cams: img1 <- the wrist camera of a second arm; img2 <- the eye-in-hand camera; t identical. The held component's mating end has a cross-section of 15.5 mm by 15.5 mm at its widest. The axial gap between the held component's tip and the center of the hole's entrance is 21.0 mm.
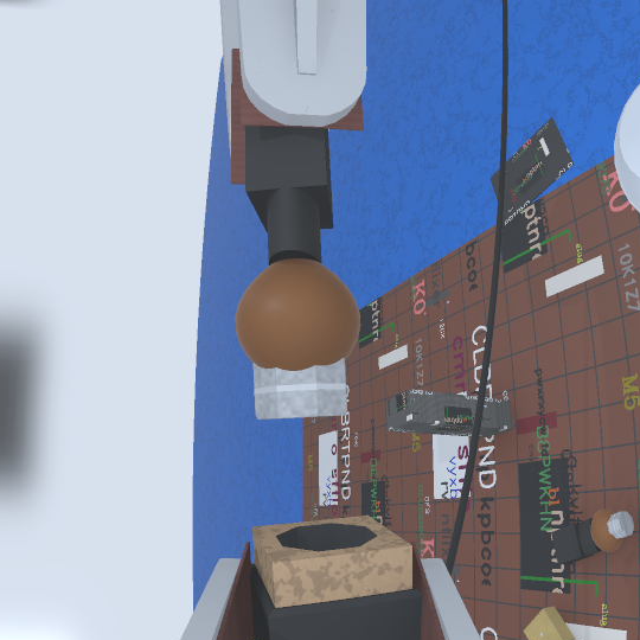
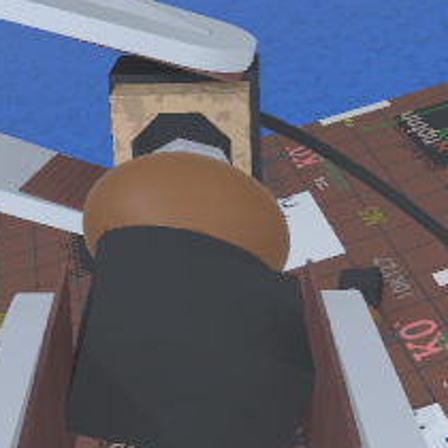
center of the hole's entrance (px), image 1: [326, 536]
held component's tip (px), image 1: [302, 417]
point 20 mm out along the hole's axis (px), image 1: [321, 422]
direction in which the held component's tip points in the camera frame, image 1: [0.05, 1.00, 0.01]
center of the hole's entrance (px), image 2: [182, 160]
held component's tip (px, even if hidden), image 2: [186, 188]
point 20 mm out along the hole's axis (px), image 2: [171, 203]
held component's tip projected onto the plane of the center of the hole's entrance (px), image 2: [195, 145]
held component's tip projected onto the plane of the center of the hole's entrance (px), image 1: [308, 534]

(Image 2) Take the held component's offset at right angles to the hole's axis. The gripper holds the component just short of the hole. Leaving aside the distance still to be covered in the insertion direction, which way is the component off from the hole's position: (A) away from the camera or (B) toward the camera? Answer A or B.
B

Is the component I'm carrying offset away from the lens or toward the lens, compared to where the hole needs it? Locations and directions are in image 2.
It's offset toward the lens.

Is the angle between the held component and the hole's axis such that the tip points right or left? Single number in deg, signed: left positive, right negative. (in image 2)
5

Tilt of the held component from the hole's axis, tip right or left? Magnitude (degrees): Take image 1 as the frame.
0°
